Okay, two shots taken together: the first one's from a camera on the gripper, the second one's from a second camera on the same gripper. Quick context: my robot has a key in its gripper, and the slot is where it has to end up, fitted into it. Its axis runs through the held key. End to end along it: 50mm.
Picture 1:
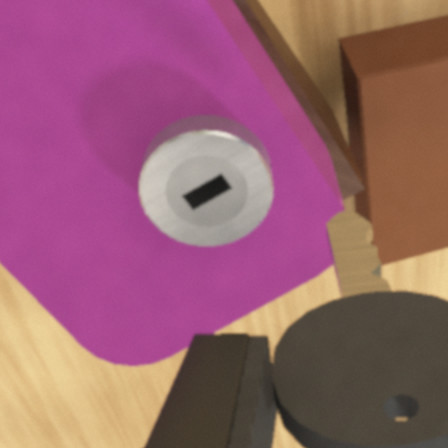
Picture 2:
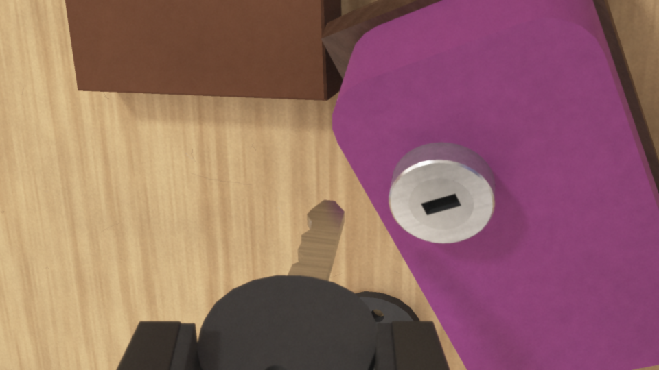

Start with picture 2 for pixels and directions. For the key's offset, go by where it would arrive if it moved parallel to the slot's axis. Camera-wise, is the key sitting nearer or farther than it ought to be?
nearer

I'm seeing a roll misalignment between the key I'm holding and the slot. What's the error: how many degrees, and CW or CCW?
27° CW

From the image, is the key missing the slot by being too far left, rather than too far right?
Yes

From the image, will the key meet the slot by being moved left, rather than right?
No

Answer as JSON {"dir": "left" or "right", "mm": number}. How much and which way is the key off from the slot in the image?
{"dir": "left", "mm": 21}
